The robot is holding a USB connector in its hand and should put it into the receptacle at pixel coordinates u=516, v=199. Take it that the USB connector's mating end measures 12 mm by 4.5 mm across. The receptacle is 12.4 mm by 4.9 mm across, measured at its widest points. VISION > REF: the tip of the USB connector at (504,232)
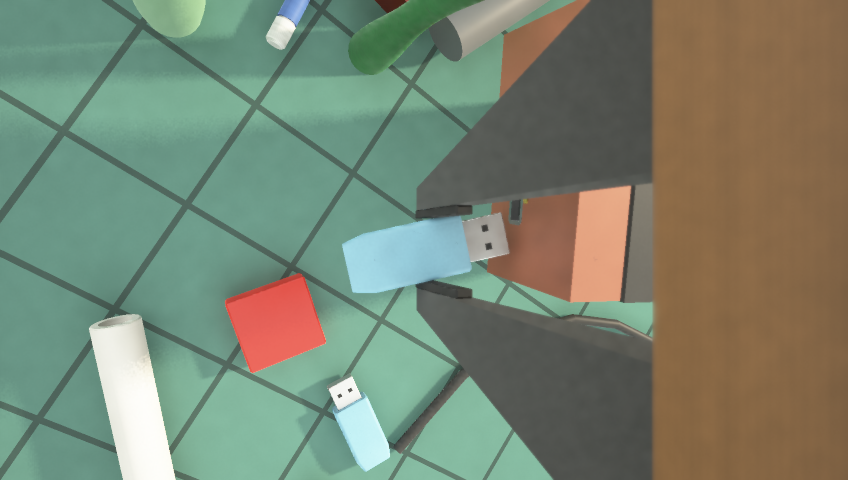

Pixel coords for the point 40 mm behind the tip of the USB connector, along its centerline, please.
(368,263)
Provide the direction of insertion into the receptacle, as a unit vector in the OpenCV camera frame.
[0.93, 0.02, 0.37]
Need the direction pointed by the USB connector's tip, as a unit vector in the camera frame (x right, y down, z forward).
[0.97, -0.22, 0.07]
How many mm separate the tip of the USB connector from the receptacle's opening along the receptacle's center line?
3.0 mm
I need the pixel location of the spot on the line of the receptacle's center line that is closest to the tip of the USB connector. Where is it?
(507,198)
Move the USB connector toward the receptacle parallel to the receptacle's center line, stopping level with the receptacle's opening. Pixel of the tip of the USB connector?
(513,233)
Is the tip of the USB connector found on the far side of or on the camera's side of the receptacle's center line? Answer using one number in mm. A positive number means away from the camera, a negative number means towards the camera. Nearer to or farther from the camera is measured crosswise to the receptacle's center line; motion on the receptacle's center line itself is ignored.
+0.9
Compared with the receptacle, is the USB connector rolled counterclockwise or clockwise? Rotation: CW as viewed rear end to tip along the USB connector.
Counterclockwise
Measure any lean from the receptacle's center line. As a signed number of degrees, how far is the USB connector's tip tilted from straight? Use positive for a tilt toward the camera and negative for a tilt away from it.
+16.6°
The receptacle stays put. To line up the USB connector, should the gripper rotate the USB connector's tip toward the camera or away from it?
Rotate the tip 16.6° away from the camera.
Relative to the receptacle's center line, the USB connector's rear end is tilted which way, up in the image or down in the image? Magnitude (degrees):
Down, 14.5°
